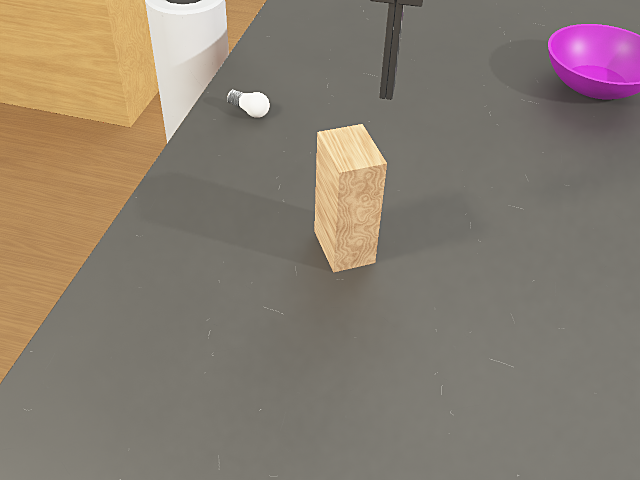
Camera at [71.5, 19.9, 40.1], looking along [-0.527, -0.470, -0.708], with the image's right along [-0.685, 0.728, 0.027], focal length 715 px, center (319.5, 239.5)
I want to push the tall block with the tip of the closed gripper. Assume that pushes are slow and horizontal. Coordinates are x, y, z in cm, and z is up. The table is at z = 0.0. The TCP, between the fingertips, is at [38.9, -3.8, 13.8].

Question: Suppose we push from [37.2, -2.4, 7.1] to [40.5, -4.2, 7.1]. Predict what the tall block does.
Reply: It starts to tip over.
